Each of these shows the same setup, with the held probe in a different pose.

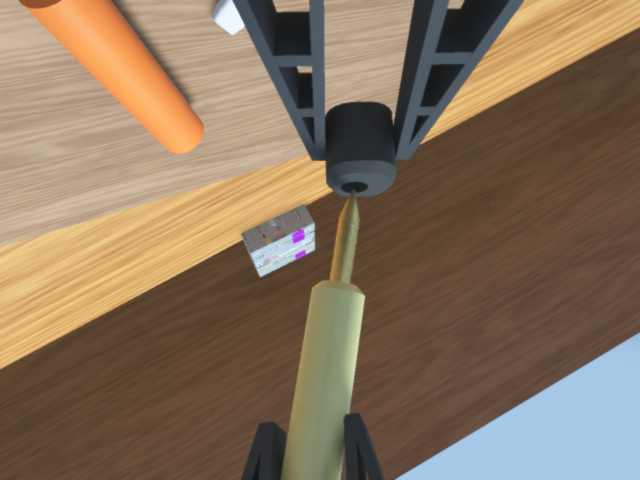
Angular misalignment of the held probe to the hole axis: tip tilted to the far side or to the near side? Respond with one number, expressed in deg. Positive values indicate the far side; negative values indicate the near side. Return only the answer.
-1
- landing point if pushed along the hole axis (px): [353, 185]
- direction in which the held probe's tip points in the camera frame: [0.16, -0.96, 0.24]

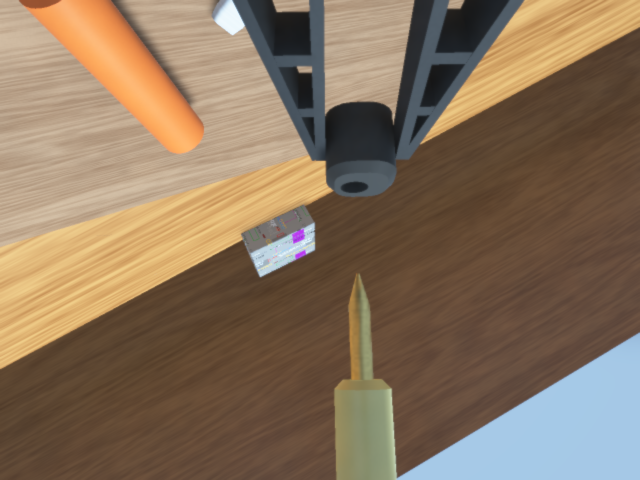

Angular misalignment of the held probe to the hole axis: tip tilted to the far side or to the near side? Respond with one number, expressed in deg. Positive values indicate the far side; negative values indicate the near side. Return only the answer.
0
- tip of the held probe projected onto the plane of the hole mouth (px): [354, 187]
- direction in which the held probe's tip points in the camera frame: [-0.01, -0.96, 0.29]

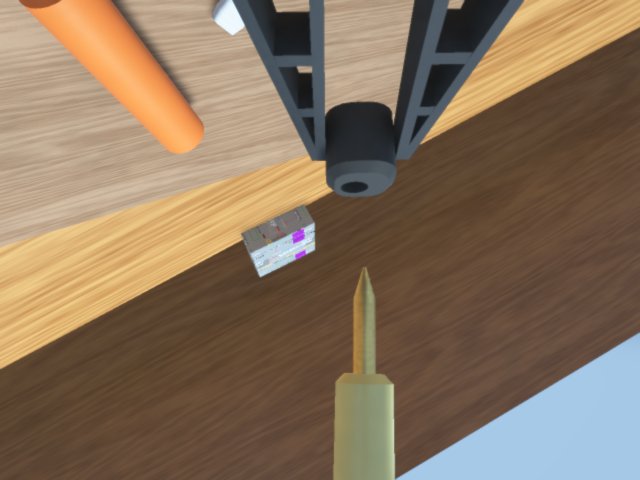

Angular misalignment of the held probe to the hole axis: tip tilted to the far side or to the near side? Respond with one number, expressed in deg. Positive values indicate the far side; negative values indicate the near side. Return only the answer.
0
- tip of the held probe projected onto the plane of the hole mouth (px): [360, 184]
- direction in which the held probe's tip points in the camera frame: [0.03, -0.96, 0.28]

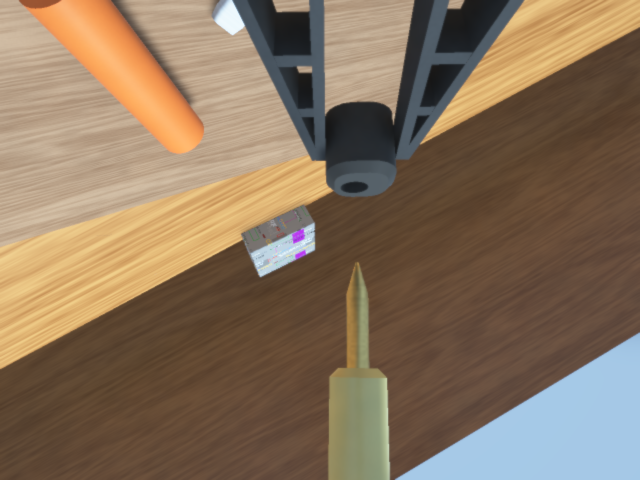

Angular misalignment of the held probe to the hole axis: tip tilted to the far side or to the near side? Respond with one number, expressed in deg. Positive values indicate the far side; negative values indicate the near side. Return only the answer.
1
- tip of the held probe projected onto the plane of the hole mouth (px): [353, 185]
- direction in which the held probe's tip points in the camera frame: [0.02, -0.95, 0.30]

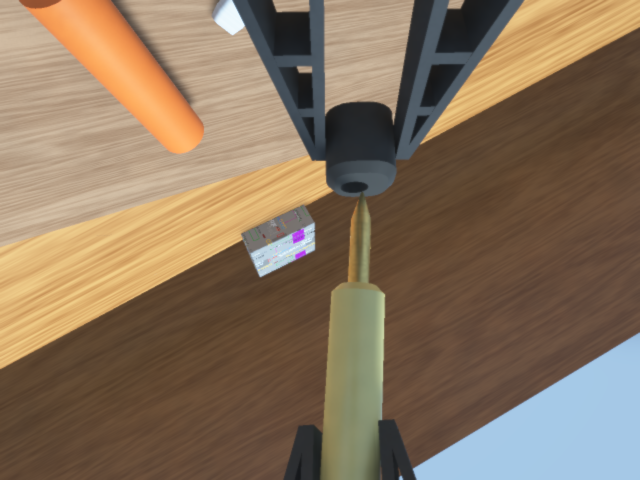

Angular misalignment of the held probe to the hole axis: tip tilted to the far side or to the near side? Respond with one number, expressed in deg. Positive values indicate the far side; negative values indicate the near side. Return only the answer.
1
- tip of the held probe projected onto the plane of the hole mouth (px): [362, 187]
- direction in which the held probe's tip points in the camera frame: [0.07, -0.95, 0.30]

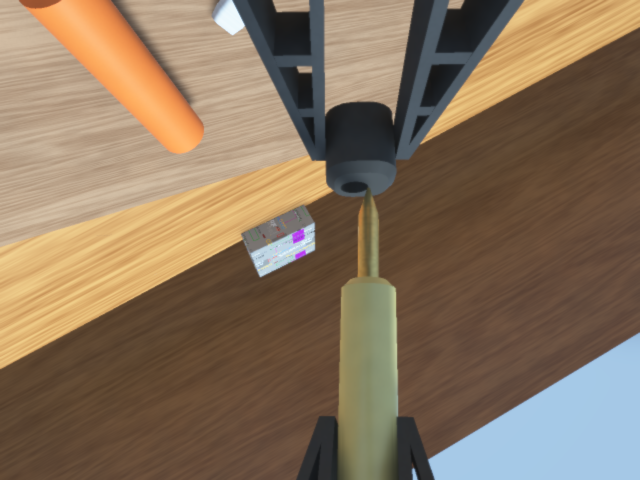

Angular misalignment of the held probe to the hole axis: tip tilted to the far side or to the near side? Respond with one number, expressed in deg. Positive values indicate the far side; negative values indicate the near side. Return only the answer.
2
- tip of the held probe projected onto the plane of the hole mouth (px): [368, 186]
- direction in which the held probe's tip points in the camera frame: [0.04, -0.95, 0.32]

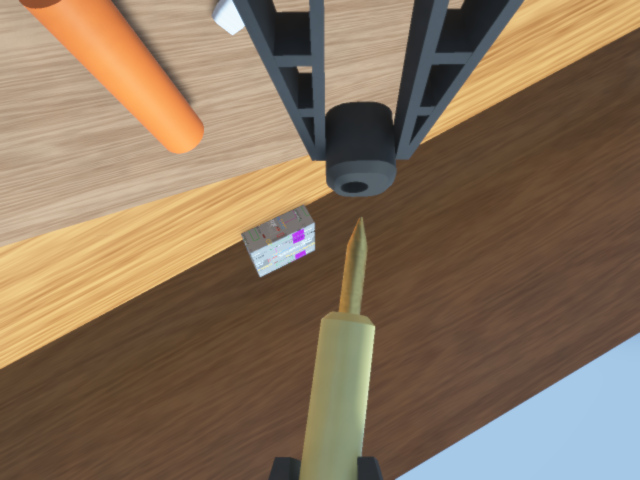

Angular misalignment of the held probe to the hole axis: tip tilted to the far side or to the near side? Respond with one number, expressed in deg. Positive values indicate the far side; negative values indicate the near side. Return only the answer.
-1
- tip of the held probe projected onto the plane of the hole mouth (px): [359, 186]
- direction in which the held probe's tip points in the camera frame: [0.14, -0.96, 0.25]

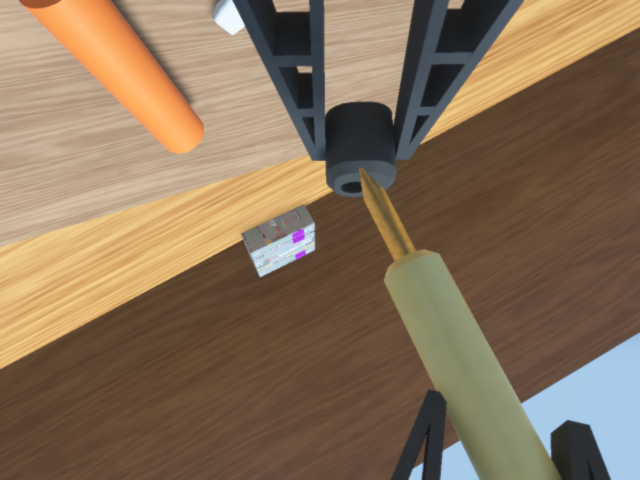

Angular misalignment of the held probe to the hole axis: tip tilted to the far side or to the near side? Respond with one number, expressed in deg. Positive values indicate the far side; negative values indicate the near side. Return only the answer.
4
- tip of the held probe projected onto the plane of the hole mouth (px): [360, 166]
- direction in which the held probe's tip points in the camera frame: [-0.37, -0.86, 0.36]
